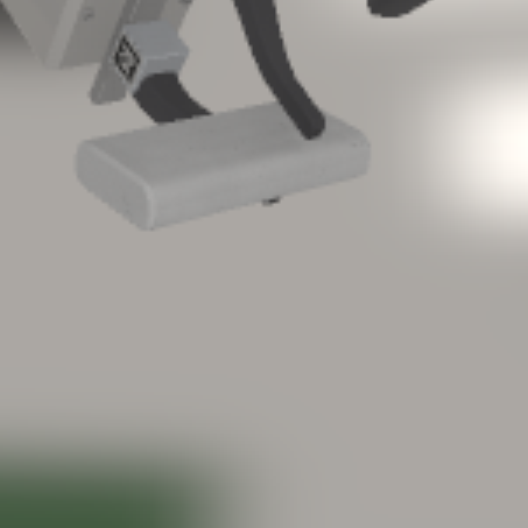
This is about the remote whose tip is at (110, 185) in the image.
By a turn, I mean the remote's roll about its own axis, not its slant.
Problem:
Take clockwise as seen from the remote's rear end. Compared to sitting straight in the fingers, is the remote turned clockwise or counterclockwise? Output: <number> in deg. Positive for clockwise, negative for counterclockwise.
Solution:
27

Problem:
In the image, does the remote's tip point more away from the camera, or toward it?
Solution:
Toward

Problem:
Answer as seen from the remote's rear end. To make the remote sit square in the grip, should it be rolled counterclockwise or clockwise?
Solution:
Counterclockwise

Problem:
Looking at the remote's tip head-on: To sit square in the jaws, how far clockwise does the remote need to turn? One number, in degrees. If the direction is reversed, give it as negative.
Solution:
27
